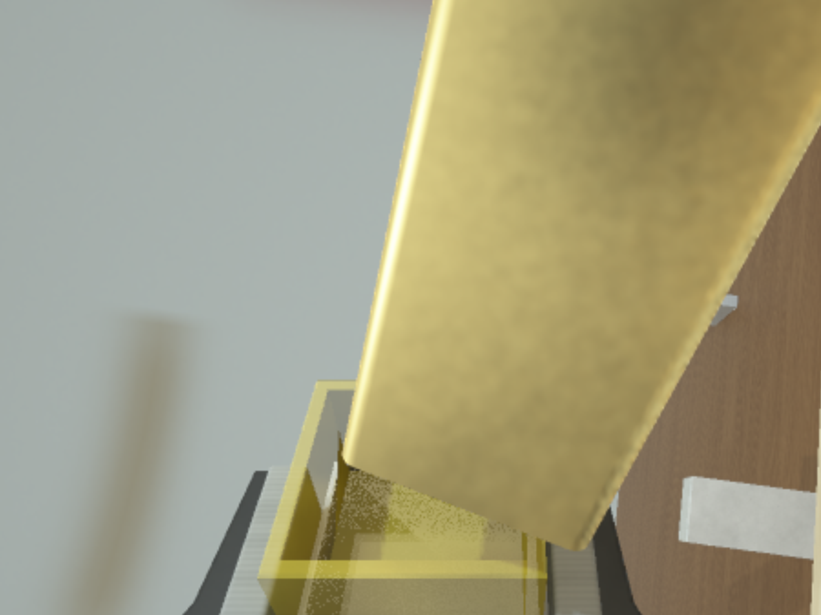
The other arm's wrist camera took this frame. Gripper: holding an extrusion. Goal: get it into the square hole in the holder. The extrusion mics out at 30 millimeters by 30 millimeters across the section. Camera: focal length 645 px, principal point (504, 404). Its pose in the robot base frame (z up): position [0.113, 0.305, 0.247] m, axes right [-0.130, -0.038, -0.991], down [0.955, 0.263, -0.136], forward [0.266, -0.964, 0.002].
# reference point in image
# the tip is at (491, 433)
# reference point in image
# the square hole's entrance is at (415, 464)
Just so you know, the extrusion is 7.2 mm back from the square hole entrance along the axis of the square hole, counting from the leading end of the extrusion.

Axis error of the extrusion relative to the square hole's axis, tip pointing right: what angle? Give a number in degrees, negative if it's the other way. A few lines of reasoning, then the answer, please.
Tip at (491, 433)
30 mm back along its center line: (570, 218)
If it were straight, that would be at (486, 225)
The difference has a component of 89.5 px right
At about 9.79 px/mm, that's 89.5 / 9.79 = 9.1 mm
Its back end leans asin(9.1 / 30) = 18° that way, so its tip points left
Final answer: -18
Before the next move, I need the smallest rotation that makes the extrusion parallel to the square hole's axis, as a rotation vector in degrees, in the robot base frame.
[7, 14, -10]
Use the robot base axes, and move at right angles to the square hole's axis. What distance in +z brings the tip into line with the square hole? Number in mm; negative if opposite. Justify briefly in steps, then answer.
Move right ≈ -10.5 mm, along [-0.19, -0.14, -0.97]
Move away from the camera ≈ 2.0 mm, along [-0.47, -0.86, 0.22]
z: -10.5 × -0.97 + 2.0 × 0.22 = 10.6 mm
Final answer: +10.6
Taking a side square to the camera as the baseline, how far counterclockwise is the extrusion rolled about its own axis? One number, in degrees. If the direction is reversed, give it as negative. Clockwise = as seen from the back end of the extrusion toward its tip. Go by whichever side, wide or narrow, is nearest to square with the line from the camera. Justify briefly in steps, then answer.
Across its tip, its midline runs from (384, 392) to (598, 474)
Square to the camera, that would run from (383, 393) to (598, 472)
So it's rolled about 1° clockwise
Final answer: -1
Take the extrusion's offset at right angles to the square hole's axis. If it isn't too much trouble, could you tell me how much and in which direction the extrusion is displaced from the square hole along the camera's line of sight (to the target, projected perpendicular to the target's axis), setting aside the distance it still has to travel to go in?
2.0 mm toward the camera
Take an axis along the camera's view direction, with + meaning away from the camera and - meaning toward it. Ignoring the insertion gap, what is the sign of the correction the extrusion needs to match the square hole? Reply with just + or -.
+
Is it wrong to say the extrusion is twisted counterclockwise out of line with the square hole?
Yes
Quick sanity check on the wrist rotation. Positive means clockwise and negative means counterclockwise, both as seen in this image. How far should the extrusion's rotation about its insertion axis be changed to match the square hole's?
-14°
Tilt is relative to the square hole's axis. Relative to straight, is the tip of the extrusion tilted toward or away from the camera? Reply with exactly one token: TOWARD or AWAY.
TOWARD
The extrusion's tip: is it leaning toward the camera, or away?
toward
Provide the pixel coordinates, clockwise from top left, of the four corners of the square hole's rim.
(327, 389), (522, 389), (527, 559), (279, 559)
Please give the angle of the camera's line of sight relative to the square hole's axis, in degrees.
40°
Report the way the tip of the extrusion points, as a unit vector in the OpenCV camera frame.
[-0.29, 0.78, 0.56]
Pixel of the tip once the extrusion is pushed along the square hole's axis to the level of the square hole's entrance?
(492, 468)
